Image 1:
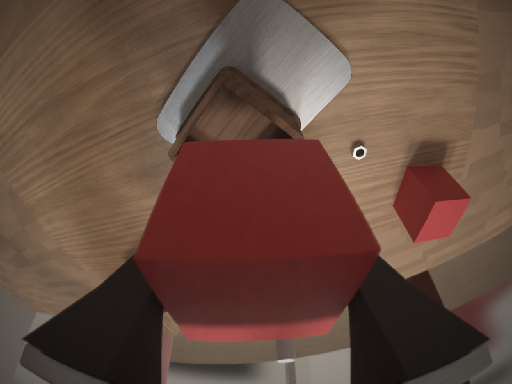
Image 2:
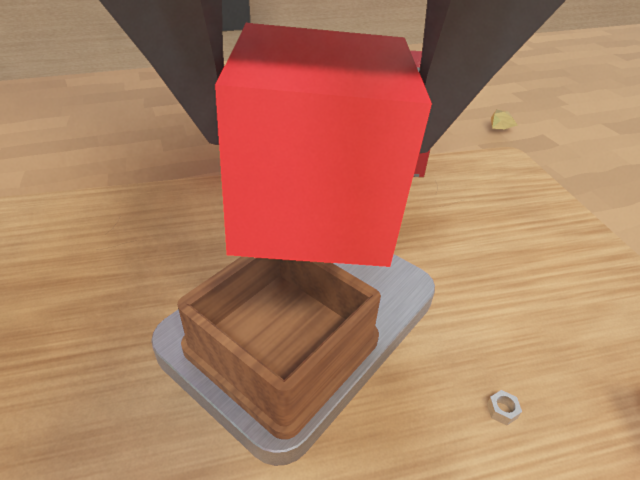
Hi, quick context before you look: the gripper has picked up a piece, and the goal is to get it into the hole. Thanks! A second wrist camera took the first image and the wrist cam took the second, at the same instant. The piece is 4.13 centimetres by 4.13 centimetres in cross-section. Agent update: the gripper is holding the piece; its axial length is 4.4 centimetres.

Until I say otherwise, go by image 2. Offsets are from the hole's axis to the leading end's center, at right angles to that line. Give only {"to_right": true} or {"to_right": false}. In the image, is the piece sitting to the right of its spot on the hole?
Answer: {"to_right": true}

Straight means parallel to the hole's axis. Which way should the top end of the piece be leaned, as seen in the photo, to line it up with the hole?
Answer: Left

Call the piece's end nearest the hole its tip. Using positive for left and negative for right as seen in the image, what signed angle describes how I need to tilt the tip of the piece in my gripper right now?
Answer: -2°

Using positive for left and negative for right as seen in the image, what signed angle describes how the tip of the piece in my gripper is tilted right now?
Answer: 2°
